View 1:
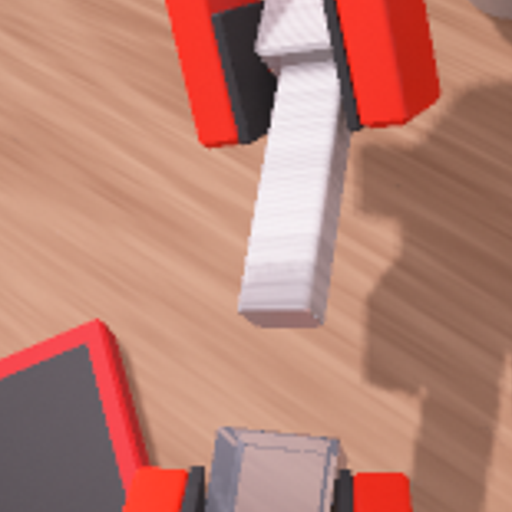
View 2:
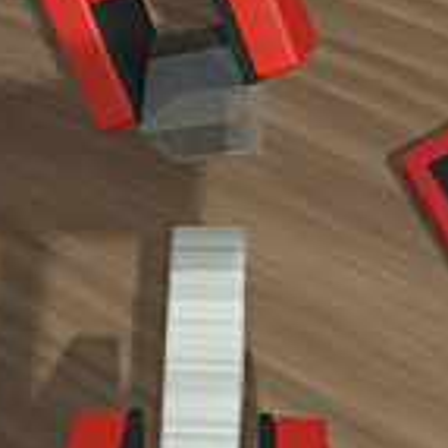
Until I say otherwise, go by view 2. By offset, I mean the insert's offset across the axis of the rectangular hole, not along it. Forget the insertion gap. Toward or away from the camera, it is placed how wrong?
Too much toward the camera
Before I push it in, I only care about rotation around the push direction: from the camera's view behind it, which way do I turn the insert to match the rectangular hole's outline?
Counterclockwise
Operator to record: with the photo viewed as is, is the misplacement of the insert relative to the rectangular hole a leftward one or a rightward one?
Rightward
